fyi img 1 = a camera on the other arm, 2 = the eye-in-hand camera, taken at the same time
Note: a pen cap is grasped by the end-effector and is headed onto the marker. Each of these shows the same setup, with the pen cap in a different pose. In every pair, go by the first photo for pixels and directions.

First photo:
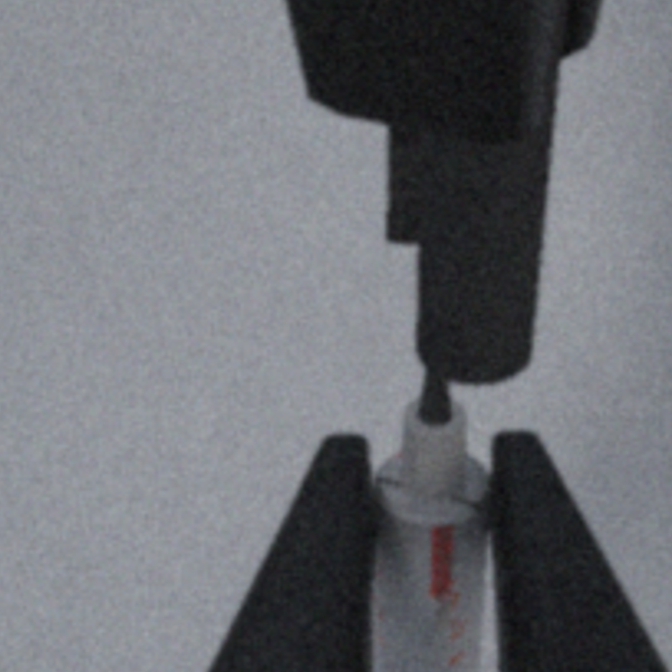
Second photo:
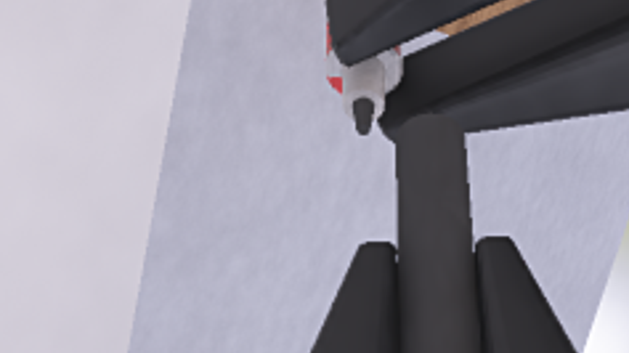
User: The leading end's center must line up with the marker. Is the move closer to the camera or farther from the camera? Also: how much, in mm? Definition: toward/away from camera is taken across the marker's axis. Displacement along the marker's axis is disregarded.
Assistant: farther, 11.1 mm
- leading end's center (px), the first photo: (473, 352)
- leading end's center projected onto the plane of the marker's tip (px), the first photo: (468, 449)
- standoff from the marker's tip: 10.2 mm

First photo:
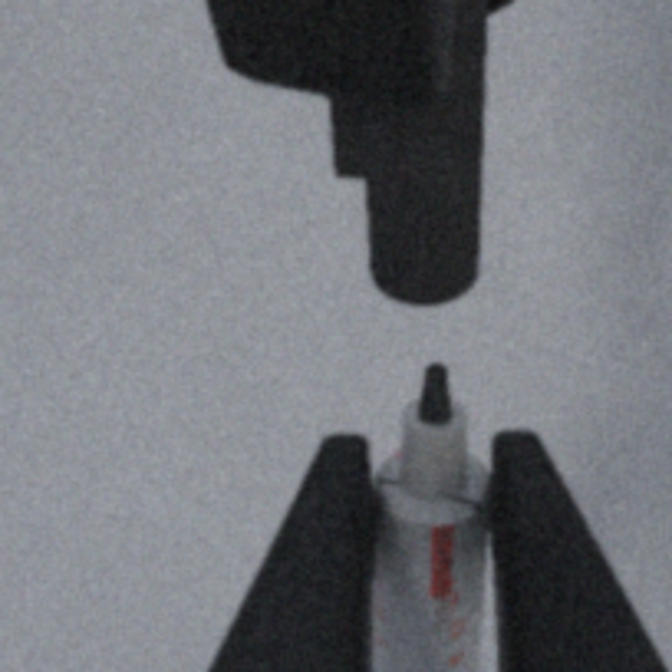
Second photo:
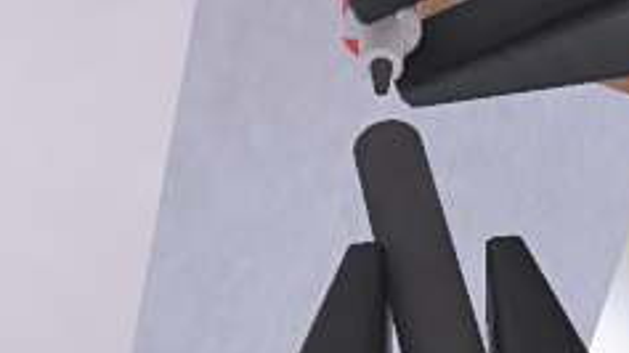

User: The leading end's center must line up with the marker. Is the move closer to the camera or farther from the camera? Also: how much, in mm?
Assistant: farther, 0.3 mm
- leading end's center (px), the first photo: (424, 270)
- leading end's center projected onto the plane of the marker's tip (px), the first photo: (422, 371)
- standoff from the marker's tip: 10.8 mm
